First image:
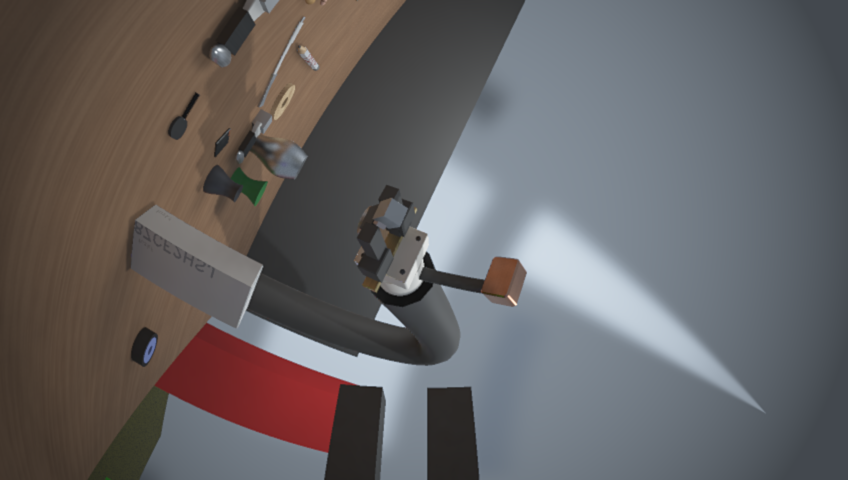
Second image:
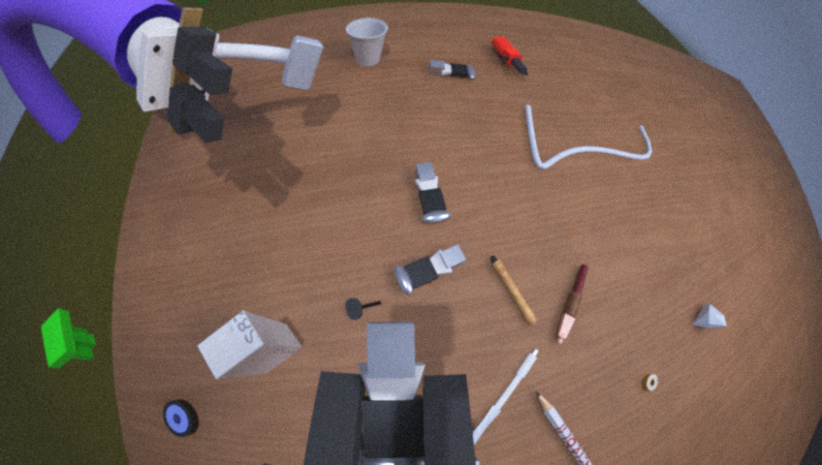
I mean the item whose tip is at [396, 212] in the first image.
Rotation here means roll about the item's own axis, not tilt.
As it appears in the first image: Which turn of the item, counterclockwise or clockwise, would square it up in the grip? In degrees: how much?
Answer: clockwise, 4.1°
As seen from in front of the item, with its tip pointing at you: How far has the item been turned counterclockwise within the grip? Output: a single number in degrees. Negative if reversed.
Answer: 4.1
